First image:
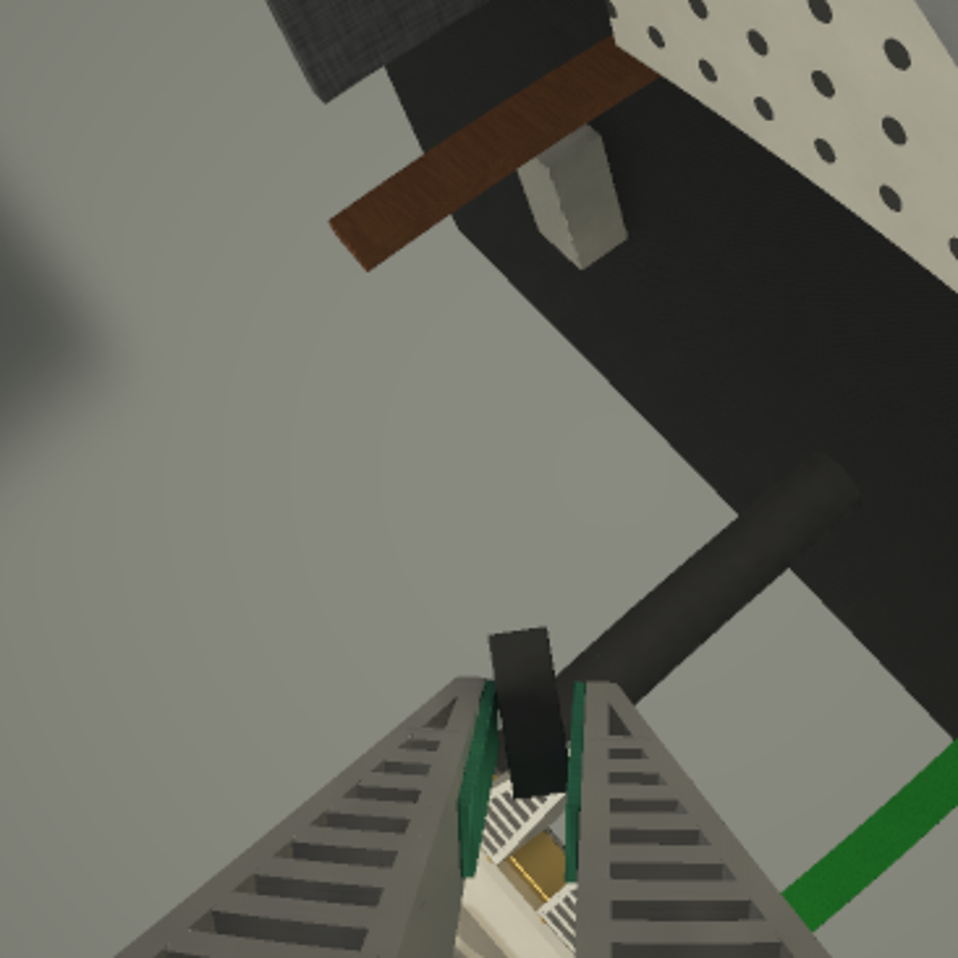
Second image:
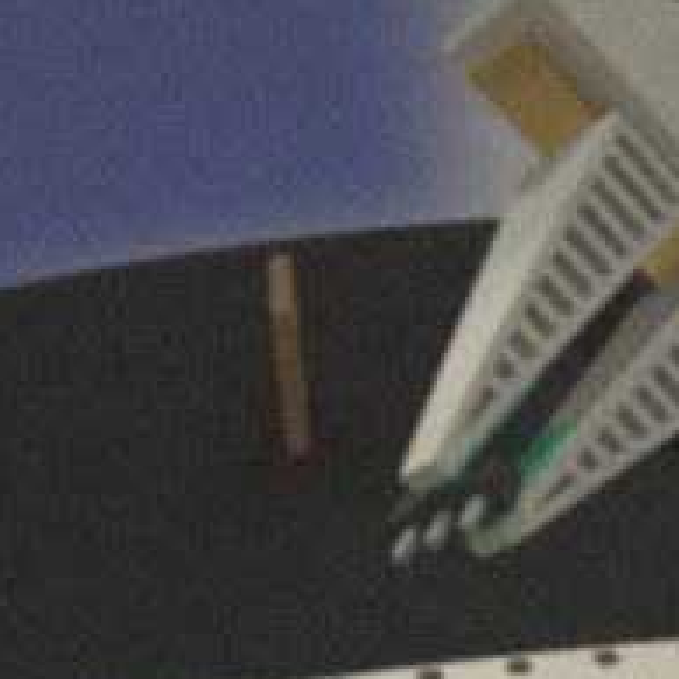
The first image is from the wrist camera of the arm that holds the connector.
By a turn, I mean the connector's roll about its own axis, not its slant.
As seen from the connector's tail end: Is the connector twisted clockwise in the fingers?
No
